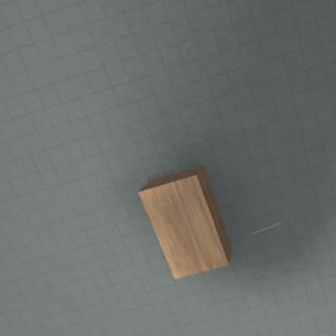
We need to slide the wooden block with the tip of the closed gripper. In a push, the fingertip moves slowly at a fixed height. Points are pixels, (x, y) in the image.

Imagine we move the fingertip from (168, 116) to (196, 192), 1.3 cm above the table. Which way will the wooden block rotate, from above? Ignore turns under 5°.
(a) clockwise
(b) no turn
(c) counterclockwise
a
